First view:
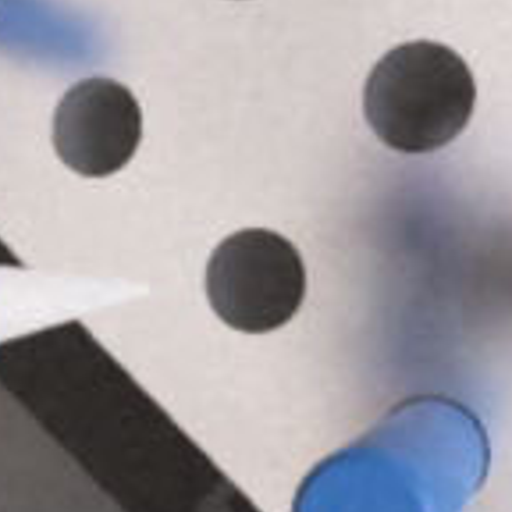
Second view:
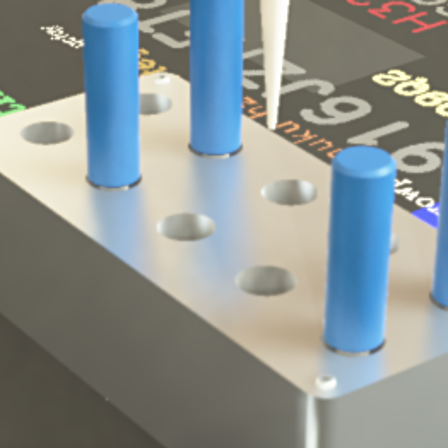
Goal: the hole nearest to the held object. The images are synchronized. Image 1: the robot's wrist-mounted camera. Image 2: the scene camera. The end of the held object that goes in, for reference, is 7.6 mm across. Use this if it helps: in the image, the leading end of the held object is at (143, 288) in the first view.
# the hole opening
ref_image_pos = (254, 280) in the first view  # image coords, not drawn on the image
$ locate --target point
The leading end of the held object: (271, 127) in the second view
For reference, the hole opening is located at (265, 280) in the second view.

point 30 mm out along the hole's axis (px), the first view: (170, 280)
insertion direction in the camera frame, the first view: [0.35, 0.00, 0.94]
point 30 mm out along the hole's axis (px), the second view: (269, 161)
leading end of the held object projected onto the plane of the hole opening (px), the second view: (267, 282)
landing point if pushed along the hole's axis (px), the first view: (257, 286)

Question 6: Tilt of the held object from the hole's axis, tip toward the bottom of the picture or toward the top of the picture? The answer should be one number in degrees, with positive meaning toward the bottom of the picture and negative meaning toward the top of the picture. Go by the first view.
-2

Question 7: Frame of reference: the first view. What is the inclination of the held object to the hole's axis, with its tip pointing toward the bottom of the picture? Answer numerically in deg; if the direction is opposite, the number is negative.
-2
